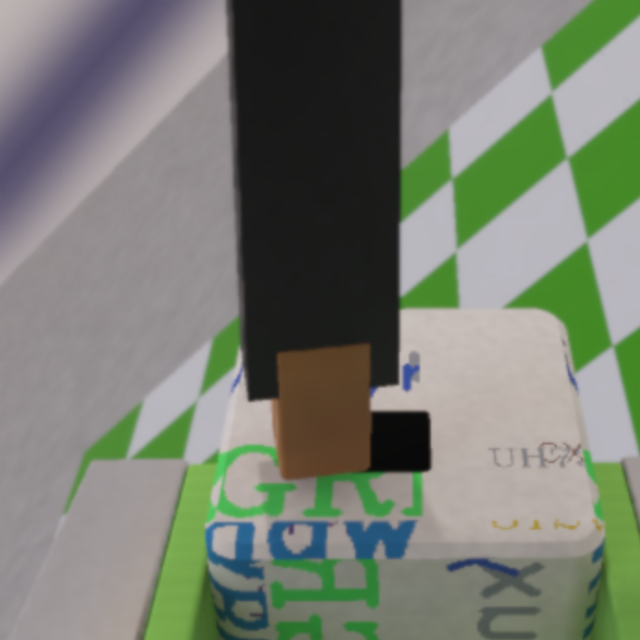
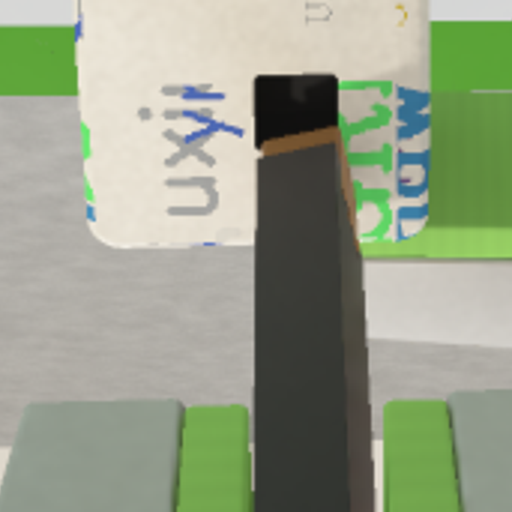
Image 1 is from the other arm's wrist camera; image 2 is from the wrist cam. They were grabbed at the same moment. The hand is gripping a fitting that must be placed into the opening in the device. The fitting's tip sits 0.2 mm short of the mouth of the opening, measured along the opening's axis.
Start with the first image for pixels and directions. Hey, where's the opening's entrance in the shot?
(385, 440)
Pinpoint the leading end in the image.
(320, 446)
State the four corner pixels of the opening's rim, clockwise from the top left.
(341, 410), (430, 410), (432, 472), (337, 473)
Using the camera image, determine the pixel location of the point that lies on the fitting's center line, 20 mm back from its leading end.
(314, 133)
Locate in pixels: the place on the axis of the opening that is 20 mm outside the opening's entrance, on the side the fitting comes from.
(380, 130)
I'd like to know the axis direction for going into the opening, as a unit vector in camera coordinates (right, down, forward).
[0.00, 0.85, 0.53]
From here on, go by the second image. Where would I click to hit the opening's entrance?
(296, 113)
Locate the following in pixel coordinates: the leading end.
(309, 167)
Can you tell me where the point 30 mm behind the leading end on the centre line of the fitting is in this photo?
(315, 433)
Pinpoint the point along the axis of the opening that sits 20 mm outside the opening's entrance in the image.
(296, 274)
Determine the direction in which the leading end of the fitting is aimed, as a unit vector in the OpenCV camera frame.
[-0.05, -0.33, 0.94]
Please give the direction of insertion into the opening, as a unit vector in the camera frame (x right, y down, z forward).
[-0.05, -0.36, 0.93]
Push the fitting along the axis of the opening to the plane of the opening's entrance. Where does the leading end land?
(309, 165)
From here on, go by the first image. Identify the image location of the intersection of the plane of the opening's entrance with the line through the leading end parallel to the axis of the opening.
(320, 449)
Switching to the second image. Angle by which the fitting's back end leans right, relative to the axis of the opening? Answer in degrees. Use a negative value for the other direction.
0
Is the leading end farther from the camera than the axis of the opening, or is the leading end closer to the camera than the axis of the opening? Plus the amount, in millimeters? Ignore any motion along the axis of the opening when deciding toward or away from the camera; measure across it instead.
farther, 3.7 mm
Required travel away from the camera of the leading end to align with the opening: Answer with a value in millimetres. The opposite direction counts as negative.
-3.7
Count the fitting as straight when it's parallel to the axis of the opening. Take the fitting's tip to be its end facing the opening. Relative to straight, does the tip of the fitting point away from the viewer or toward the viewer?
away
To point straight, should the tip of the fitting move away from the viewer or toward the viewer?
toward
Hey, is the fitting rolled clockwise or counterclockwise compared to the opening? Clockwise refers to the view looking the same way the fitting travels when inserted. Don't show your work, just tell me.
counterclockwise
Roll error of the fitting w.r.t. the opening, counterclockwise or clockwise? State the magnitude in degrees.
counterclockwise, 11°
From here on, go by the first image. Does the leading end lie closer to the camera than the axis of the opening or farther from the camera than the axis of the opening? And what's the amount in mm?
closer, 0.5 mm
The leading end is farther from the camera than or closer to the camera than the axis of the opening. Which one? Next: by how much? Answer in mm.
closer, 0.5 mm
